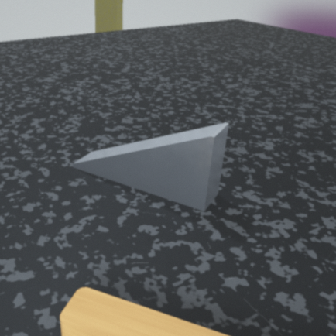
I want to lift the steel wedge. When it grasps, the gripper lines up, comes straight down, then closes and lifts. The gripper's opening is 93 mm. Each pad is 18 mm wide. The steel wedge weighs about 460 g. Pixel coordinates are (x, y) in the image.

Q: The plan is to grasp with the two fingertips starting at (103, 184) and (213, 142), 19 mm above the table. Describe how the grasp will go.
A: It's held firmly, and lifts cleanly.
